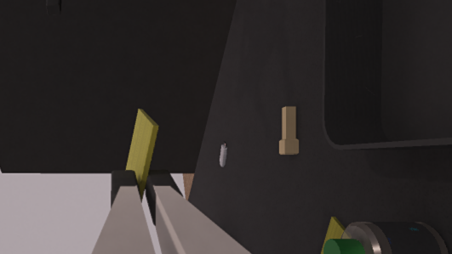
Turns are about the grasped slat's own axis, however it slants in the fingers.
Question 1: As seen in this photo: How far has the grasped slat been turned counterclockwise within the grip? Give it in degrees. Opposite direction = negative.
-12
